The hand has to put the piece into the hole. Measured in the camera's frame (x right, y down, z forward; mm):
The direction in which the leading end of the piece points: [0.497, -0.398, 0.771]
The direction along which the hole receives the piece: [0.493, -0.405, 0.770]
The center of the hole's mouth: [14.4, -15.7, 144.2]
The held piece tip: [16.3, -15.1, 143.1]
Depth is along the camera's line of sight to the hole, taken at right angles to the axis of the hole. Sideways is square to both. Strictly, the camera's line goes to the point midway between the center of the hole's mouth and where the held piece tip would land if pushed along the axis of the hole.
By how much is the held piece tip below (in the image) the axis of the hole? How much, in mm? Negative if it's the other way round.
1.6

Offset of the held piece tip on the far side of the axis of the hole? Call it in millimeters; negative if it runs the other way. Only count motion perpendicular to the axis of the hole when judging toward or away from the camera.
-1.6

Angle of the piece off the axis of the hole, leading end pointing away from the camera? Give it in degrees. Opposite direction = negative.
0

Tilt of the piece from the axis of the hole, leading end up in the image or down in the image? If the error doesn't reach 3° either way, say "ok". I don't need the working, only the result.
ok
